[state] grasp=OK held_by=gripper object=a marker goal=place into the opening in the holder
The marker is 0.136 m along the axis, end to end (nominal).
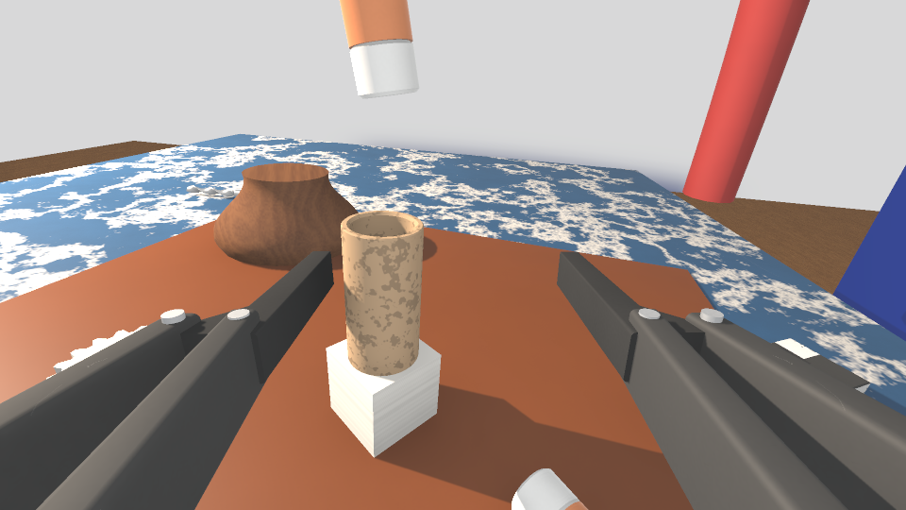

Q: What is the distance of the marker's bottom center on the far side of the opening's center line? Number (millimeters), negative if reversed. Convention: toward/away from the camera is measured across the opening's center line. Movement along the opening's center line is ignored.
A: 4.2

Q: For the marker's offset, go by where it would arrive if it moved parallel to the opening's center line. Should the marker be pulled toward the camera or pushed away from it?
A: pulled

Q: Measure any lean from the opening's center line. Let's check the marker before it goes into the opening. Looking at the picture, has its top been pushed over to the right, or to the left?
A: Left

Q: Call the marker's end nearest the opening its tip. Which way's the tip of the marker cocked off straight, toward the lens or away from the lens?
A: Toward

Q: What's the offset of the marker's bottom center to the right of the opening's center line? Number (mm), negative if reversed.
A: 2.2

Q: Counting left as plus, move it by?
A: 2.2 mm

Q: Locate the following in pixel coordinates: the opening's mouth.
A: [383, 223]

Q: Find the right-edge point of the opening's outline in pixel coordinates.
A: [415, 223]

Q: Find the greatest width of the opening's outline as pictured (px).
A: 66 px

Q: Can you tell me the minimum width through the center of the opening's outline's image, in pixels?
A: 23 px

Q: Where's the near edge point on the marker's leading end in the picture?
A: [389, 95]

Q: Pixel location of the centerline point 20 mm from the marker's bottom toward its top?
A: [376, 19]

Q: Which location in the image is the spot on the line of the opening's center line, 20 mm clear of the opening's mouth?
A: [382, 163]

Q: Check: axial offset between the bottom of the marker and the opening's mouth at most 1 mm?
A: no

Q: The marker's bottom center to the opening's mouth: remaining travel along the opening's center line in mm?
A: 39.6 mm

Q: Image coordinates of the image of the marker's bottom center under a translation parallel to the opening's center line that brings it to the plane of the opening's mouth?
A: [389, 219]

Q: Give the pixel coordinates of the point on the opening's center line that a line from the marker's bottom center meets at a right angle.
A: [382, 95]
